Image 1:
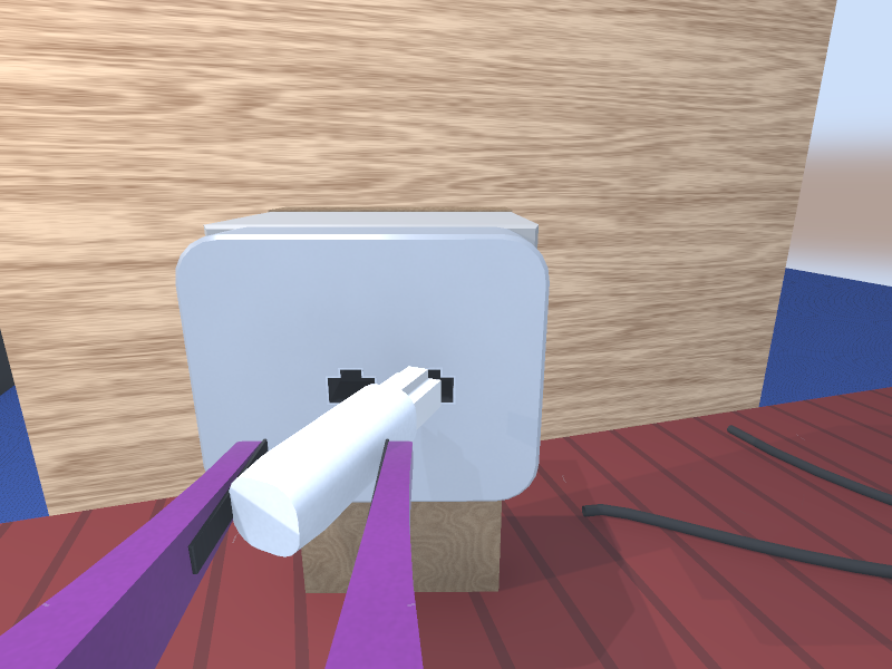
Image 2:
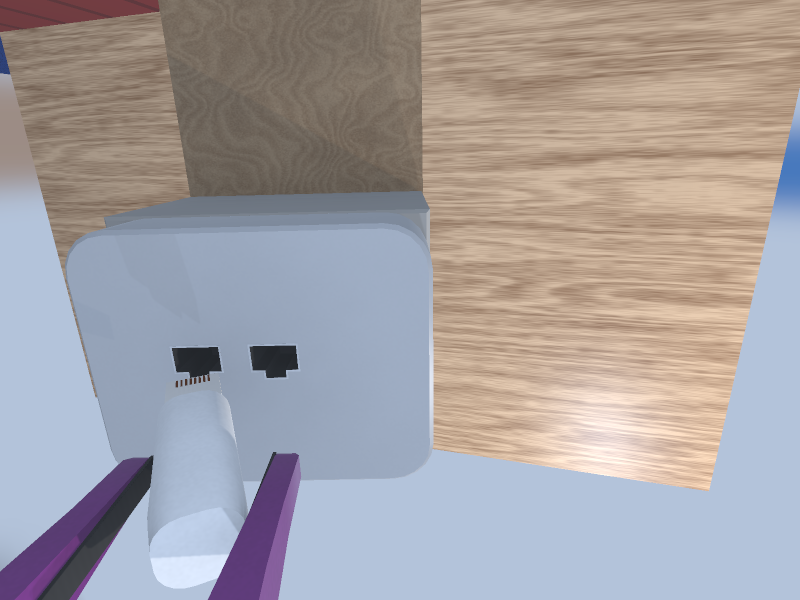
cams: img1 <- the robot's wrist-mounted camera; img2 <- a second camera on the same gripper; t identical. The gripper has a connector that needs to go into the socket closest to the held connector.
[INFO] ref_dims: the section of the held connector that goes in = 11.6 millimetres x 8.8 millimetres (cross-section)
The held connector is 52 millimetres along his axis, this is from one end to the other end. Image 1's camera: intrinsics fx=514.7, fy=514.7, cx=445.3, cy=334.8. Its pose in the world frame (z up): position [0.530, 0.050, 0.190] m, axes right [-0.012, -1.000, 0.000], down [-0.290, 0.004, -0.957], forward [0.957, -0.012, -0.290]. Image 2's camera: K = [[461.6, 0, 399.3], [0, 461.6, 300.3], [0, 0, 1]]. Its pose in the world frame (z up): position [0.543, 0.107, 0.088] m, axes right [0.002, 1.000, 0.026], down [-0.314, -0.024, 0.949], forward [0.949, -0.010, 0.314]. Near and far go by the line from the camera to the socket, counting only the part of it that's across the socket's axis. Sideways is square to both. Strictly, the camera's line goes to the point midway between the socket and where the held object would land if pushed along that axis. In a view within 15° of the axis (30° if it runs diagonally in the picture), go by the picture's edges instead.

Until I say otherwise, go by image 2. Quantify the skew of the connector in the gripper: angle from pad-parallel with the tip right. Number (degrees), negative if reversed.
-23

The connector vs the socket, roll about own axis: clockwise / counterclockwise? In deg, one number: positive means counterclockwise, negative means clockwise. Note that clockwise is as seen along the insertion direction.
0

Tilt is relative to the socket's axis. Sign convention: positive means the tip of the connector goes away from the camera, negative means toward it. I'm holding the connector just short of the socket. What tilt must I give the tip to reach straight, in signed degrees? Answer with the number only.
-18

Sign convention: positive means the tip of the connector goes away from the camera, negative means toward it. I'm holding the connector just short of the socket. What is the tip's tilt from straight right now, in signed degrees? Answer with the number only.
18

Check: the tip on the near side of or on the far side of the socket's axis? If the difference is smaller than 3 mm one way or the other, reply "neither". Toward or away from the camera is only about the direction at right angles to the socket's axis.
neither

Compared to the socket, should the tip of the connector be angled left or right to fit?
Right.

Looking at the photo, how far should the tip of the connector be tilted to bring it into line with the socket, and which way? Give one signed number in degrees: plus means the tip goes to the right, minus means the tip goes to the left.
16°
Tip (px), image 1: (419, 389)
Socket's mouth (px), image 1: (430, 390)
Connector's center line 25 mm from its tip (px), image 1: (362, 435)
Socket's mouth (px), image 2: (197, 359)
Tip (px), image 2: (195, 389)
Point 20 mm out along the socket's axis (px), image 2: (158, 399)
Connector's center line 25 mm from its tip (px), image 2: (197, 445)
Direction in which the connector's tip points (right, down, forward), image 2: [-0.40, -0.27, 0.87]
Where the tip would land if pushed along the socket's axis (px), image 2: (208, 373)
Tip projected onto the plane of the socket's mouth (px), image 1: (420, 375)
